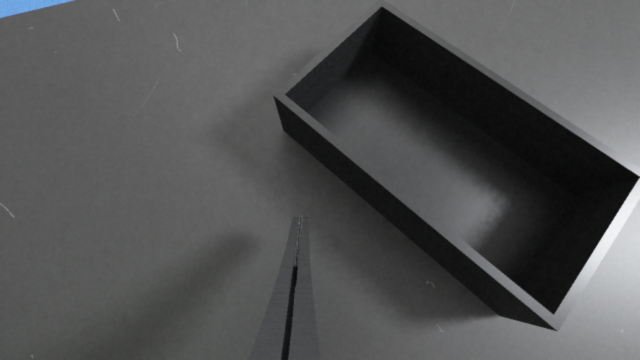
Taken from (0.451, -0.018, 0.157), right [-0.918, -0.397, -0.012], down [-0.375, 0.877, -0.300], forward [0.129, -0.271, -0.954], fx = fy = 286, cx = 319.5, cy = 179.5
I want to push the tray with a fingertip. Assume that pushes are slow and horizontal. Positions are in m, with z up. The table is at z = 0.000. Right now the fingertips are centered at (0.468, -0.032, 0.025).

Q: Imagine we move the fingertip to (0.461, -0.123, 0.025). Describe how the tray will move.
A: It slides, and turns clockwise by about 35° (seen from above).

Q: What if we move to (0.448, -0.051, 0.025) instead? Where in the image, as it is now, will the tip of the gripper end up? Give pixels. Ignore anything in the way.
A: (357, 206)

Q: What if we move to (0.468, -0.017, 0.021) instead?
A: (288, 256)

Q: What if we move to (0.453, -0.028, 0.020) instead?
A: (327, 248)

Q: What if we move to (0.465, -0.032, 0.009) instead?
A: (308, 232)
